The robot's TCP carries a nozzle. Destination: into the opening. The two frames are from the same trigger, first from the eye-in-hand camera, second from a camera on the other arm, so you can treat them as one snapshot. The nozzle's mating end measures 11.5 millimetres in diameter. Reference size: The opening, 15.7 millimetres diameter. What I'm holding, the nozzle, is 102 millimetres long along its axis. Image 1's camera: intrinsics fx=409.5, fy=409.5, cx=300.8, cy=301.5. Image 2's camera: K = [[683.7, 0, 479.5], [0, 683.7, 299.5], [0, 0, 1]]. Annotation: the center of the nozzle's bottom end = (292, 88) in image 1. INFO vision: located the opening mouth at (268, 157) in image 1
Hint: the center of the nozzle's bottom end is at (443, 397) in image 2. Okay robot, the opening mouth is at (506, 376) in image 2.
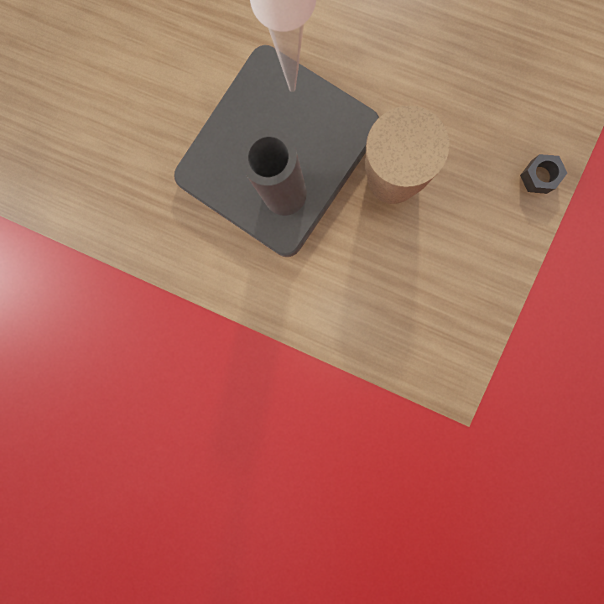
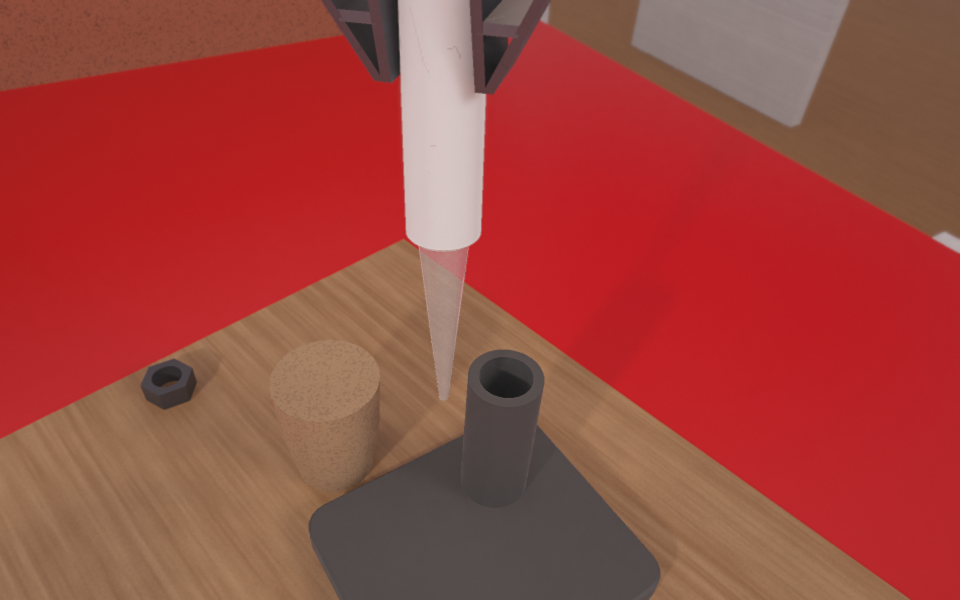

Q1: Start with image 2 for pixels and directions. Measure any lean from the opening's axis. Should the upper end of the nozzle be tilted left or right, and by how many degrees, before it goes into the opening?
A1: Right, 2.0 degrees

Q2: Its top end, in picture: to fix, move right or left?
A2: right

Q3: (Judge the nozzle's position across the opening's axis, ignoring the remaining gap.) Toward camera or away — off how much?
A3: 17 mm toward the camera.

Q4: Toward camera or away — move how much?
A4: 17 mm away from the camera.

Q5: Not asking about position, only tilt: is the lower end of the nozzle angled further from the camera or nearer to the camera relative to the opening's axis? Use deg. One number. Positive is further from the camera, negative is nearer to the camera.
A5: -5.9

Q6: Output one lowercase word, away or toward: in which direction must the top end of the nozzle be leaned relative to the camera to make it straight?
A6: toward

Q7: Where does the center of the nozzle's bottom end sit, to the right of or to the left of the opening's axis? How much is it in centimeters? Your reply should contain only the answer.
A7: 1.6 cm left

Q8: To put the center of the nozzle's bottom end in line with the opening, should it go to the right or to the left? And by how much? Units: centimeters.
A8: 1.6 cm right
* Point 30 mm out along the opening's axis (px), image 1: (252, 121)
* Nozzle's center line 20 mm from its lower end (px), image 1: (289, 59)
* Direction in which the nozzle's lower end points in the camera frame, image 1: [0.02, -0.07, 1.00]
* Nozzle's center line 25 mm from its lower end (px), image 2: (443, 319)
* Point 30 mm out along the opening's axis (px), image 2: (516, 297)
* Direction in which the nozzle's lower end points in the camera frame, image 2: [-0.03, 0.81, 0.58]
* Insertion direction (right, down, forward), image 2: [-0.06, 0.75, 0.66]
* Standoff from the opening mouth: 0.9 cm
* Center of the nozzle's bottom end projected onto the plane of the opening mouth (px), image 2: (442, 418)
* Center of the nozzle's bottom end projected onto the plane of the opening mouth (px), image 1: (294, 101)

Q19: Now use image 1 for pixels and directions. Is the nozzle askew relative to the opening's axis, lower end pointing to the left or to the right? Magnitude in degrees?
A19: 2.1° left

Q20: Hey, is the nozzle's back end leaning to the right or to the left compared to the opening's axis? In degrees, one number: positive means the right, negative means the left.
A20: +2.1
